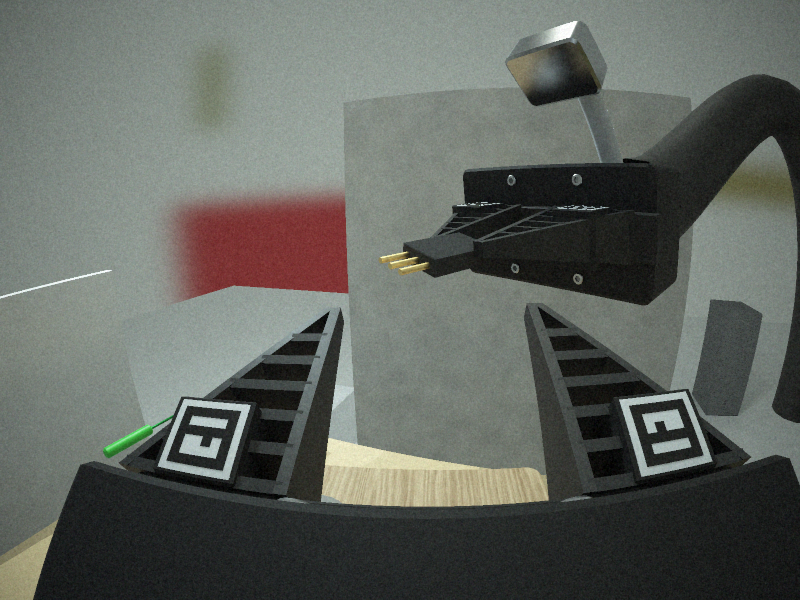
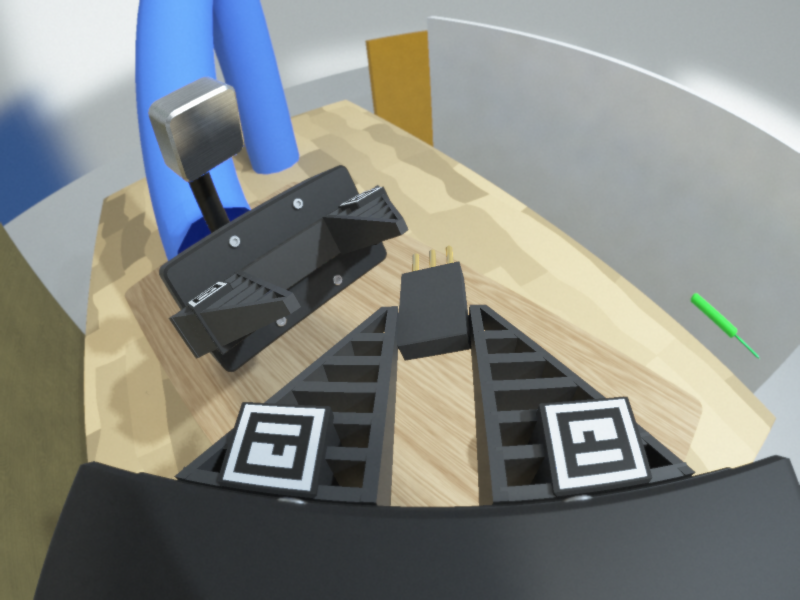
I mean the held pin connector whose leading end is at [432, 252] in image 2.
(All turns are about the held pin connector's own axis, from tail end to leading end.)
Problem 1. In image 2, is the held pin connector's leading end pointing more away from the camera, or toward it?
away
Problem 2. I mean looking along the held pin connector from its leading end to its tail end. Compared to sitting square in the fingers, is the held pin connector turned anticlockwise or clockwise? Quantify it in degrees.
clockwise, 14°
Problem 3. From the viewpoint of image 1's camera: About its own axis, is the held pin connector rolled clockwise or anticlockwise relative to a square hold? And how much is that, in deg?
clockwise, 14°
